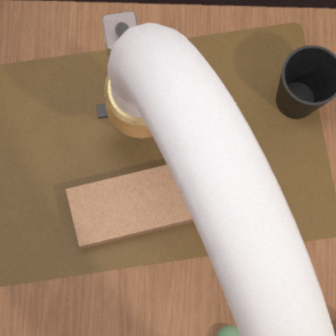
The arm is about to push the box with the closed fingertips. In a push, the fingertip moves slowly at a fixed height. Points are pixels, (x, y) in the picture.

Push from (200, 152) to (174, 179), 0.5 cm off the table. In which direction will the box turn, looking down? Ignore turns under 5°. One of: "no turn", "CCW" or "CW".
no turn
